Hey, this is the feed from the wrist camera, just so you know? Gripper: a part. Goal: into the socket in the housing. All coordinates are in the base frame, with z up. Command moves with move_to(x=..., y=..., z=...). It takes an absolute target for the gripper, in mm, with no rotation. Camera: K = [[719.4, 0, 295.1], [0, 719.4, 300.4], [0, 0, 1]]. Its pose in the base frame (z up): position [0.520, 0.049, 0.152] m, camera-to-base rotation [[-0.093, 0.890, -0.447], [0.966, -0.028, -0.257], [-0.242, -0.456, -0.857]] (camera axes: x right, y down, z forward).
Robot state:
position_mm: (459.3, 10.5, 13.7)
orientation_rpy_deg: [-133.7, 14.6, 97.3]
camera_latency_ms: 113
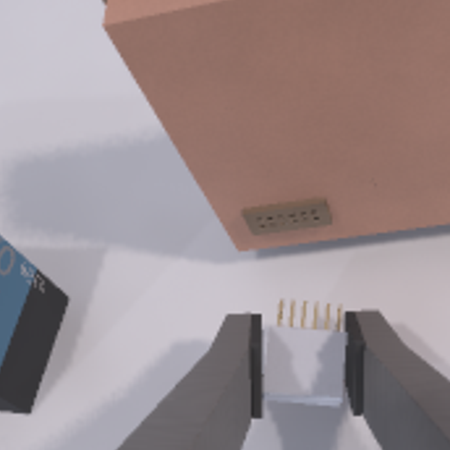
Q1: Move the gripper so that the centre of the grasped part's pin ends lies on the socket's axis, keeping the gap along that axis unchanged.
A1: move_to(x=459.7, y=6.4, z=18.2)

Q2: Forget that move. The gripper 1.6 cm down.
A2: move_to(x=459.3, y=10.5, z=-2.3)
